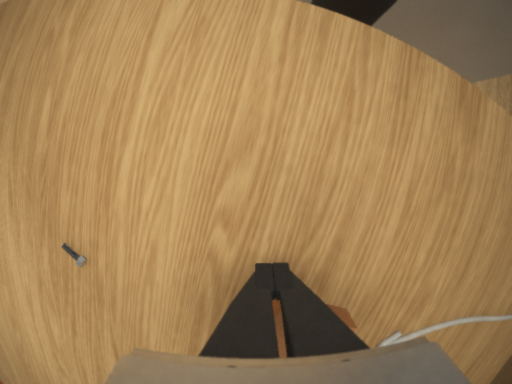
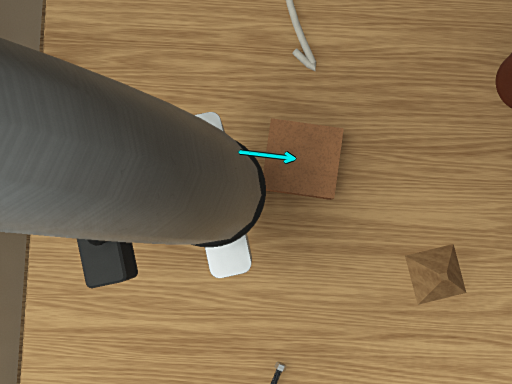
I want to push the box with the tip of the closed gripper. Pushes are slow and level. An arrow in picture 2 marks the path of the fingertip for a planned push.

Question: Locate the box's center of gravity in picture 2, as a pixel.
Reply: (301, 159)
